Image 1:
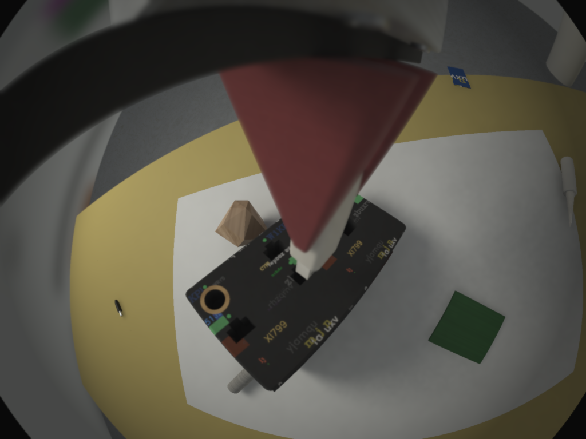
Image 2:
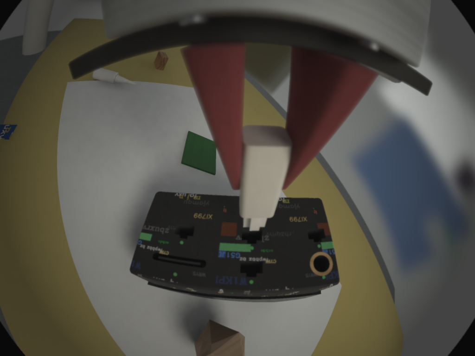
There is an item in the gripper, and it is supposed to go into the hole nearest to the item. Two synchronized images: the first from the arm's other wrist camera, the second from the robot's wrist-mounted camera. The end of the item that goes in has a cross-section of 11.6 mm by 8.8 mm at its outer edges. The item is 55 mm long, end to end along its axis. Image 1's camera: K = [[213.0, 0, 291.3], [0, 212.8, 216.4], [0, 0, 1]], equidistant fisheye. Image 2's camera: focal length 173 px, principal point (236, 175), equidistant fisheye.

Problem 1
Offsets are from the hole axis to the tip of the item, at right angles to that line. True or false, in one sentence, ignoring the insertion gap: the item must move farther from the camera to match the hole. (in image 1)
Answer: True, it must move farther from the camera.

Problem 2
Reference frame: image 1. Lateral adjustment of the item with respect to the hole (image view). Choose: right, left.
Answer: Left

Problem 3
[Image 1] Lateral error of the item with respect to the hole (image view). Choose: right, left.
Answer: Right
